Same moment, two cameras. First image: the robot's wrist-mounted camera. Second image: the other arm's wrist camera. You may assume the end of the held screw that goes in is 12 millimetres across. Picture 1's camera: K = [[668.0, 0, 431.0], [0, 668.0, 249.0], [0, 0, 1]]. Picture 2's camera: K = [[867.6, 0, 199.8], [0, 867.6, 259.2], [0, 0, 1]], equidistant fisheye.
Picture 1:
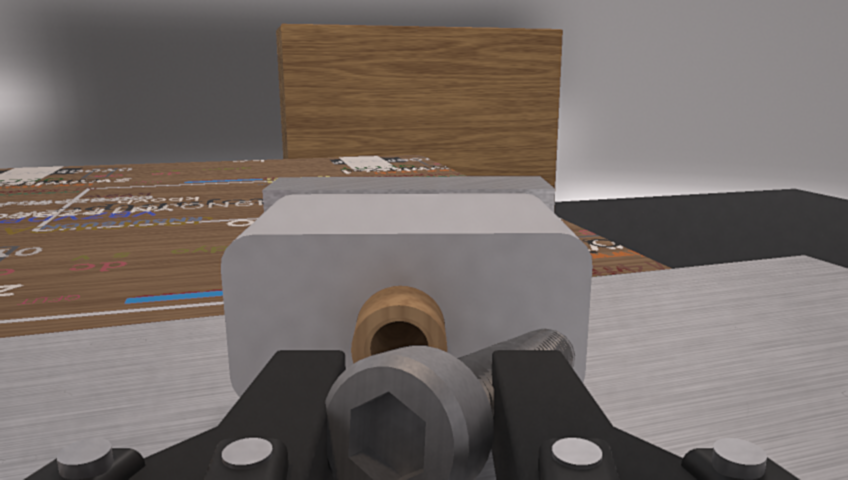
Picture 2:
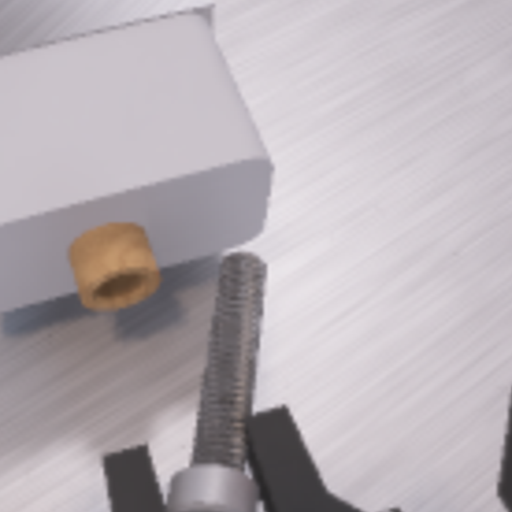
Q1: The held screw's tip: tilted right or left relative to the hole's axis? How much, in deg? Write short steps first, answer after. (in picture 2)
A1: Tip at (244, 266)
50 mm back along its center line: (221, 435)
If it were straight, that would be at (316, 449)
The difference has a component of 85.9 px left
At about 4.53 px/mm, that's 85.9 / 4.53 = 19.0 mm
Its back end leans asin(19.0 / 50) = 22° that way, so its tip points right
Answer: right, 22°
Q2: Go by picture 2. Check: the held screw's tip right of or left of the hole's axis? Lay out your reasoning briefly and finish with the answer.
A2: Tip at (244, 266), hole at (121, 289)
Gap along the axis ≈ 2.8 mm
Pushed straight in, it lands at (240, 256)
Its miss has a component of 123.4 px right
Scale that way ≈ 4.03 px/mm
Offset = 123.4 / 4.03 = 30.6 mm
Answer: right
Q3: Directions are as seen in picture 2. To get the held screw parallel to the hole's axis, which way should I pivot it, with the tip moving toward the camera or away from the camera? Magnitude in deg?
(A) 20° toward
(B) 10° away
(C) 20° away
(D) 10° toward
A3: A
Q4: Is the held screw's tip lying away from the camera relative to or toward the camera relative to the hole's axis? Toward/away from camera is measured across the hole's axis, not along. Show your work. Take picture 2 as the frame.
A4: Picture 2: tip at (244, 266), hole at (121, 289)
Picture 1: tip at (547, 356), hole at (399, 350)
Let g be the gap along the axis, d the offset away from picture 2's camera, and s the offset to the right in picture 2
s ≈ 30.6 mm
In picture 2 it looks 3.8 mm out along the axis: 0.89 g + 0.45 d - 0.04 s = 3.8
In picture 1 it looks -0.5 mm out along the axis: 0.4 g + 0.89 d - 0.21 s = -0.5
Solving: g = 2.9 mm, d = 5.3 mm
Answer: away
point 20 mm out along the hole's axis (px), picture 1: (396, 394)
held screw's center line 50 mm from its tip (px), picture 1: (460, 401)
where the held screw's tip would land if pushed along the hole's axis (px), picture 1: (545, 350)
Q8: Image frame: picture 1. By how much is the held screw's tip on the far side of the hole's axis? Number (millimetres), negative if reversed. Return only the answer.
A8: 6.5
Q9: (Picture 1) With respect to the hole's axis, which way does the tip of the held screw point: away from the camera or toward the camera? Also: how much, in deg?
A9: away, 21°
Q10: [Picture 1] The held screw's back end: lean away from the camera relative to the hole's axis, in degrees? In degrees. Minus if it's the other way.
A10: -21
